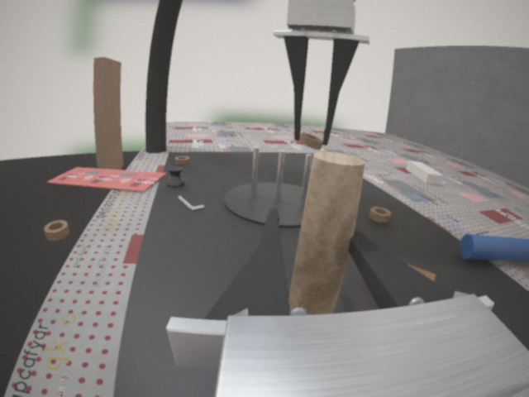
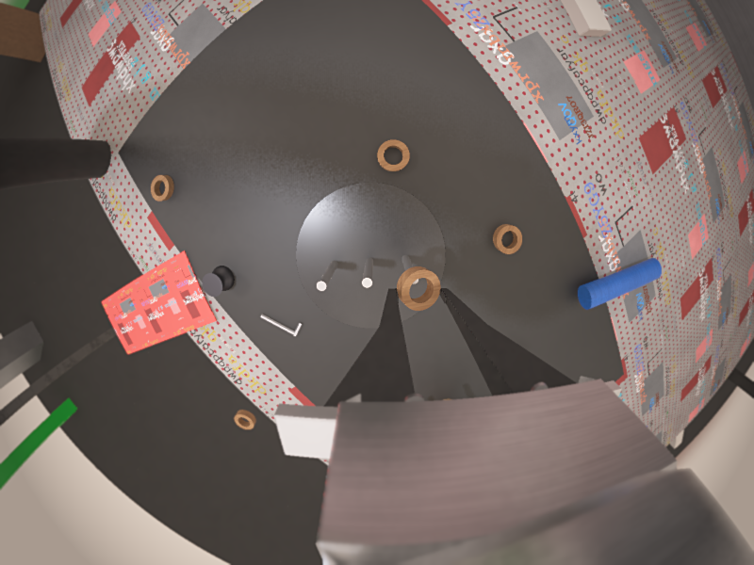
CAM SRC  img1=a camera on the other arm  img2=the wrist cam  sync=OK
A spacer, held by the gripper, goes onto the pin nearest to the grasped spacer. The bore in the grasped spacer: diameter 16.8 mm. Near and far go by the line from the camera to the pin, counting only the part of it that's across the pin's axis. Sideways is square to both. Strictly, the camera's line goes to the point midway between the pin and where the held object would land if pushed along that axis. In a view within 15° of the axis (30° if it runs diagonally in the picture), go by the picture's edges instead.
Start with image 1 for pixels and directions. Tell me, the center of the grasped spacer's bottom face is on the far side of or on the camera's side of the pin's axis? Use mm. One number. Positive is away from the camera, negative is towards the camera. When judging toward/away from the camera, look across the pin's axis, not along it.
-1
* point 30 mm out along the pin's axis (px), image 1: (311, 129)
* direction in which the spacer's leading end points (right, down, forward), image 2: [-0.29, -0.27, 0.92]
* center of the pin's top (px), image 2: (413, 279)
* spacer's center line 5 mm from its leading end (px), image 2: (418, 288)
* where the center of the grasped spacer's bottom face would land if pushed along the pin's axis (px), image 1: (308, 155)
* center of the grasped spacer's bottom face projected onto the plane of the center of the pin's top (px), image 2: (413, 280)
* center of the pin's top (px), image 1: (308, 154)

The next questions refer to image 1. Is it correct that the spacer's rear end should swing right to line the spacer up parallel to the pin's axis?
no

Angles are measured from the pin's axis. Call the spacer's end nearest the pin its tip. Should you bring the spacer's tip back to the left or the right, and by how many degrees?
The right, 16°
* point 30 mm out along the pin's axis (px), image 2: (419, 293)

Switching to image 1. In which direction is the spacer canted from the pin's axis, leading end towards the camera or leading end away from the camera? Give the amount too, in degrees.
4° away
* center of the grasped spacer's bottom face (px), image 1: (309, 144)
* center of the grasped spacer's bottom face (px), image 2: (415, 286)
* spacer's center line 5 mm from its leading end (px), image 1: (311, 140)
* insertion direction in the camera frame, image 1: [-0.07, 0.93, 0.37]

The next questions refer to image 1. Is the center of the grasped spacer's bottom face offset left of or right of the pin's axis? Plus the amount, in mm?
0 mm

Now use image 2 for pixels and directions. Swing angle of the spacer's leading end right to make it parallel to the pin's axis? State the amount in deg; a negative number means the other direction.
15

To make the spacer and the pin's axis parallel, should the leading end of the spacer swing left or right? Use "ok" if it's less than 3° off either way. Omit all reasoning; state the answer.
right
